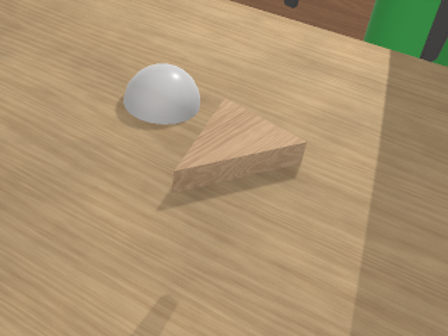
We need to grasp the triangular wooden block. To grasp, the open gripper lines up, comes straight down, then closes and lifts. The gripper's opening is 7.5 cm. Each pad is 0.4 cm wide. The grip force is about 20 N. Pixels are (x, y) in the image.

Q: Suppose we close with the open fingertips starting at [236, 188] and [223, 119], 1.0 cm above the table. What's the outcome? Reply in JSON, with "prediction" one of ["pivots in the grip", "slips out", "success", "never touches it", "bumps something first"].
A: {"prediction": "bumps something first"}
